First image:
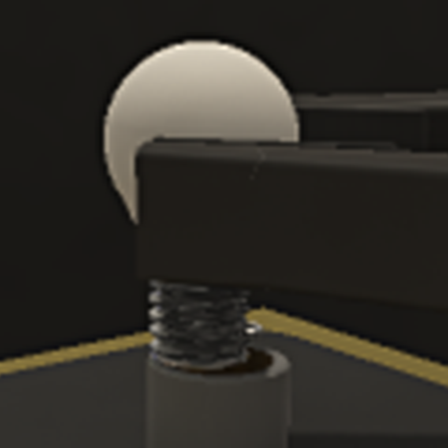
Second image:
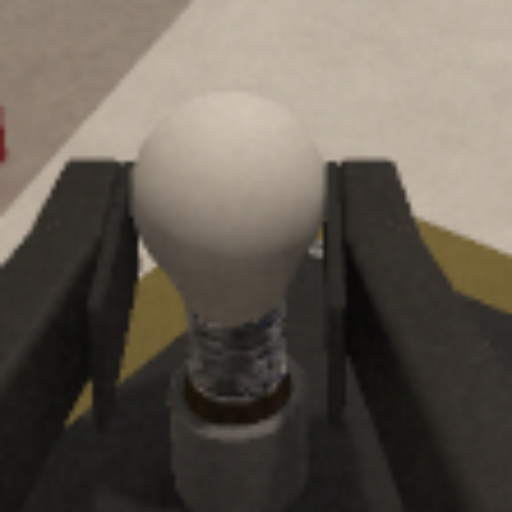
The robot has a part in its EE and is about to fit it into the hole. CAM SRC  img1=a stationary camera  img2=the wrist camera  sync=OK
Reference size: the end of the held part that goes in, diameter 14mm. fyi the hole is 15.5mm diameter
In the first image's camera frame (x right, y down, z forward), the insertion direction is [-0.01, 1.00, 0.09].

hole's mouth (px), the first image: (218, 359)
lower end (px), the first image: (199, 357)
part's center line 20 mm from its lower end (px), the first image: (200, 214)
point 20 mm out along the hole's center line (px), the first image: (220, 216)
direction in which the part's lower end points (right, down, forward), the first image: [-0.01, 1.00, 0.09]
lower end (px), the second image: (237, 373)
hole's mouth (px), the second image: (237, 387)
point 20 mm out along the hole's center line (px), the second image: (232, 268)
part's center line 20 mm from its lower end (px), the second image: (232, 255)
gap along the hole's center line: 0.2 mm
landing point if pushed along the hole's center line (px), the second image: (237, 373)
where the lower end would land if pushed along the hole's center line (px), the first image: (199, 358)

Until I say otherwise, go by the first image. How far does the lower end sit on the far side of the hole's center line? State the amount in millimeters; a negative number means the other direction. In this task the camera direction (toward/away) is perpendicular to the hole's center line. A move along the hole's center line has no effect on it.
0.5
